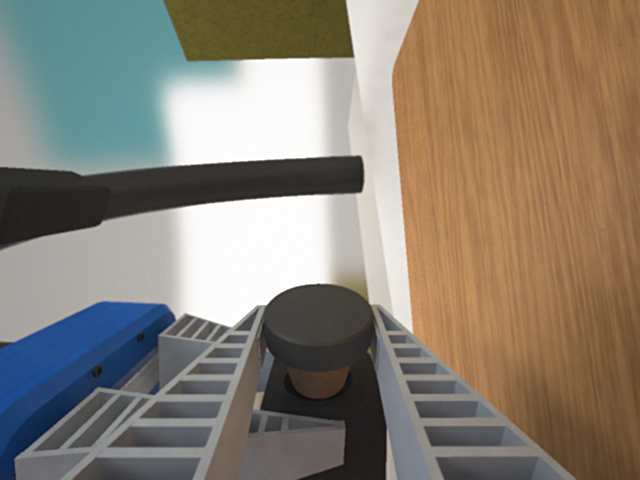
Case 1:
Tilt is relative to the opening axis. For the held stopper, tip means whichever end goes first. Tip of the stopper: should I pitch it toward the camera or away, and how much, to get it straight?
Toward, 13.3°
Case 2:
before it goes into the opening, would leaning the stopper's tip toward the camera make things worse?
no
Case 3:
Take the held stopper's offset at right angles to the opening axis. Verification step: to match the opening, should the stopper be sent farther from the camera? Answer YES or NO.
YES
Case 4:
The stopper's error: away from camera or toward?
Toward the camera.
